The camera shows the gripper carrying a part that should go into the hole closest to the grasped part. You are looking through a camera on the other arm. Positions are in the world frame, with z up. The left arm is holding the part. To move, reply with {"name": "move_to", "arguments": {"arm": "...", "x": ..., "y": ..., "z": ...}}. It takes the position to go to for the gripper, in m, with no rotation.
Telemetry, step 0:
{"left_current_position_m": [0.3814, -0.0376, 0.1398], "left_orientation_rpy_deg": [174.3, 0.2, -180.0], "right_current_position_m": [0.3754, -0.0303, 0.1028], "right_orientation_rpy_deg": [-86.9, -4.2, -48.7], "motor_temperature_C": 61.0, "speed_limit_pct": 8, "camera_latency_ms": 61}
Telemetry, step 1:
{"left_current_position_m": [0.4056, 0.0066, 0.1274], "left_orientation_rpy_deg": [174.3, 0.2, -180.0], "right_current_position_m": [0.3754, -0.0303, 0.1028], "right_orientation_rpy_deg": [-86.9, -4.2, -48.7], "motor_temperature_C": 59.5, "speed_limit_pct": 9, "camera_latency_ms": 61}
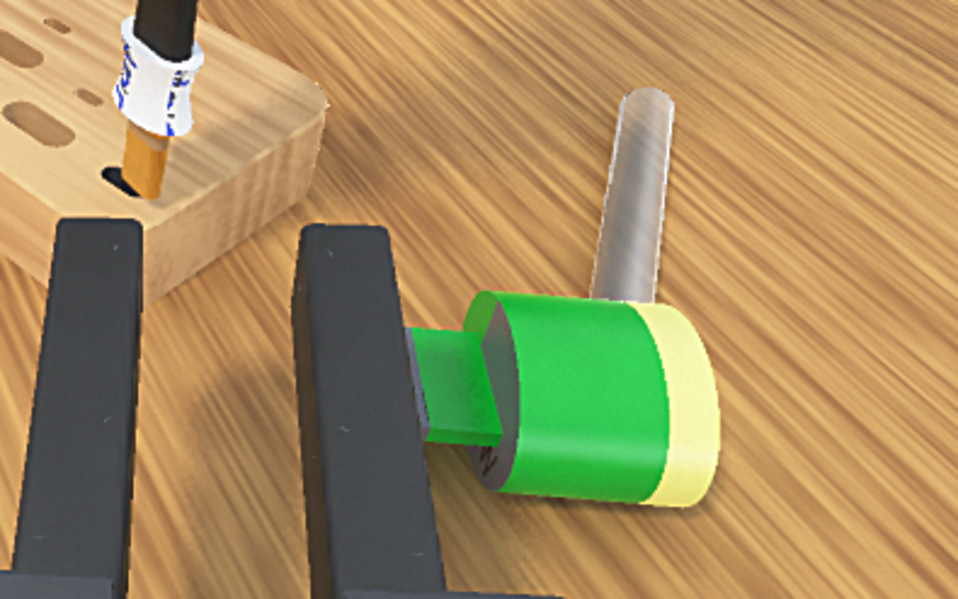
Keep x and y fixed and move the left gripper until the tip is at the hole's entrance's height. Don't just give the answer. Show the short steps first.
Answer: Now at [0.4056, 0.0066, 0.1274]
Move by [0.0000, 0.0000, -0.0037]
x: 0.4056 + 0.0000 = 0.4056
y: 0.0066 + 0.0000 = 0.0066
z: 0.1274 - 0.0037 = 0.1237
So: {"name": "move_to", "arguments": {"arm": "left", "x": 0.4056, "y": 0.0066, "z": 0.1237}}
